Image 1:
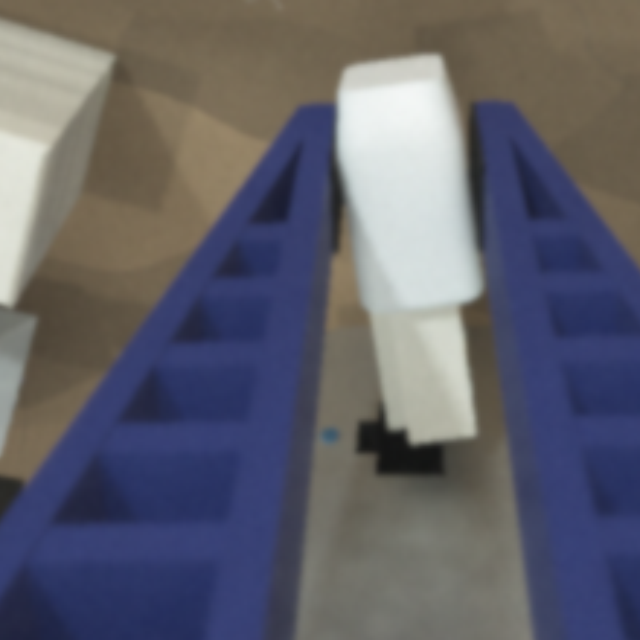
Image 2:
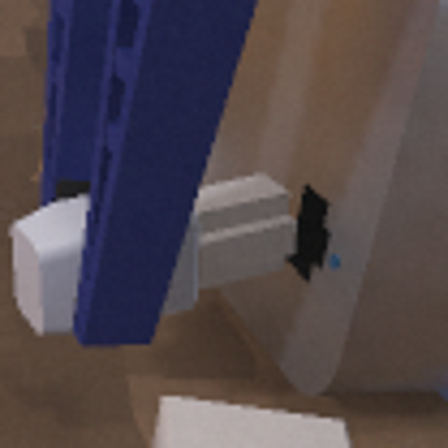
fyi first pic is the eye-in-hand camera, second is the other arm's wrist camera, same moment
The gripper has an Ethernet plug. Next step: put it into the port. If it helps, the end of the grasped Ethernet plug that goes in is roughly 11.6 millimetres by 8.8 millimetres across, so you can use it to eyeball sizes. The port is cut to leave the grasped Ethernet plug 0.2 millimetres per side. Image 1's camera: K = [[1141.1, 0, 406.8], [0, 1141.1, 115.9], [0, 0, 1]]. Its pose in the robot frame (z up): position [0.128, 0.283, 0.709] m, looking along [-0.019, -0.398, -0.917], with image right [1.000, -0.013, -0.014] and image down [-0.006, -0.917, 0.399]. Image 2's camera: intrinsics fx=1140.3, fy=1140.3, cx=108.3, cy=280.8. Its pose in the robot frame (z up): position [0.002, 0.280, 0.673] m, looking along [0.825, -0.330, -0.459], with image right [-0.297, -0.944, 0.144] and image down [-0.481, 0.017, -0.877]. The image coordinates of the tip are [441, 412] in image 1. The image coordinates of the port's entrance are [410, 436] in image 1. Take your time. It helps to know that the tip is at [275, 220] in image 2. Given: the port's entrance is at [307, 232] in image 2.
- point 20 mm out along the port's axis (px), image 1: [407, 274]
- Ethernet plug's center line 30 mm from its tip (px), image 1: [401, 137]
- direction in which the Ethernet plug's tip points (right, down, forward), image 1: [0.14, 0.96, 0.24]
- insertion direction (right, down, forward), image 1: [0.01, 0.92, 0.40]
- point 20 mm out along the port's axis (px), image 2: [171, 233]
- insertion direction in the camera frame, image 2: [0.94, -0.02, 0.33]
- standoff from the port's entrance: 3.3 mm
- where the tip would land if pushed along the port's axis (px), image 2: [296, 220]
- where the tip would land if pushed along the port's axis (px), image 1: [441, 438]

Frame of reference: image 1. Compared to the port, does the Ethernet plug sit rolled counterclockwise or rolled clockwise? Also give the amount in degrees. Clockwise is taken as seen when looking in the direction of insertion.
counterclockwise, 1°

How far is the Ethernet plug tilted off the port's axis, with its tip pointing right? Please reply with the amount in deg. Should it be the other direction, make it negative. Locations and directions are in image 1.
+7

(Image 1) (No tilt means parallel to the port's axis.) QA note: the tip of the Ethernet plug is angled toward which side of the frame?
Right

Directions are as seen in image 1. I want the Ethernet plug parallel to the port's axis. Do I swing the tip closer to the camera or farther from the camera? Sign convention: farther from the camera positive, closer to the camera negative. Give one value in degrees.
+9

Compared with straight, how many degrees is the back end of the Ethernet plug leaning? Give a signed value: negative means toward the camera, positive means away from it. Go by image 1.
+9°

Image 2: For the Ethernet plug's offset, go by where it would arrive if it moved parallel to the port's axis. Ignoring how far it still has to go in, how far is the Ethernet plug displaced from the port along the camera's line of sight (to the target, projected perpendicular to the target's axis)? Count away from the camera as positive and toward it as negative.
+2.9 mm
